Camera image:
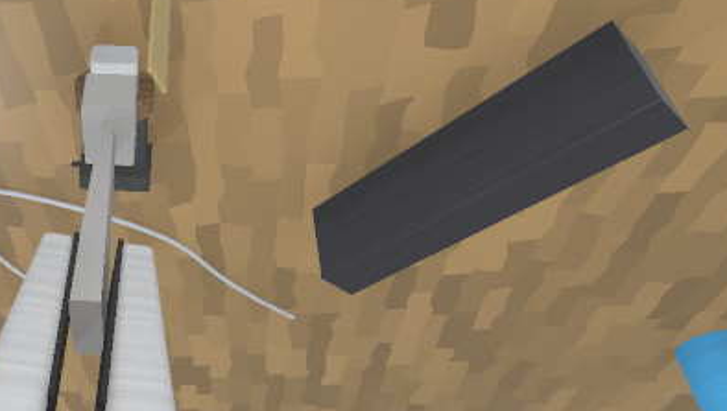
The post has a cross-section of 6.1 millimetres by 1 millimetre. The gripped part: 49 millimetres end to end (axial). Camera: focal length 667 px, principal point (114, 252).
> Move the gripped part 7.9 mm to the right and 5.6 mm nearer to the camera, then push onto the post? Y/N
No. Turn the gripped part 29 degrees anticlockwise, as seen from its rear end. Then make that move, and push it straight on.
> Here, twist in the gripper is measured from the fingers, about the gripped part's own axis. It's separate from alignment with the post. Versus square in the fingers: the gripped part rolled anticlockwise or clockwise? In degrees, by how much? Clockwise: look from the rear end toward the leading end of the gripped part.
anticlockwise, 7 degrees
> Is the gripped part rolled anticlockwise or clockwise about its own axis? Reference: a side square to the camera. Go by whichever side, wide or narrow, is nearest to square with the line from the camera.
anticlockwise
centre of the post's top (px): (156, 82)
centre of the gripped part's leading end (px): (112, 103)
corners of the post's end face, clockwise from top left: (146, 70), (151, 68), (166, 93), (161, 94)
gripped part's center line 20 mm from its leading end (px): (103, 181)
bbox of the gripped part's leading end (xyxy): [85, 72, 137, 132]
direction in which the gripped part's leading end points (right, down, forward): [0.07, -0.80, 0.60]
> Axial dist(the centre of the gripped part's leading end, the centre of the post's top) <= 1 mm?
yes
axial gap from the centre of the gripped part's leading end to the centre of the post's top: 0.4 mm
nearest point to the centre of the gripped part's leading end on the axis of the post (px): (156, 83)
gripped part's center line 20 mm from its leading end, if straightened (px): (103, 181)
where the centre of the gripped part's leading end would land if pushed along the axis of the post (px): (112, 102)
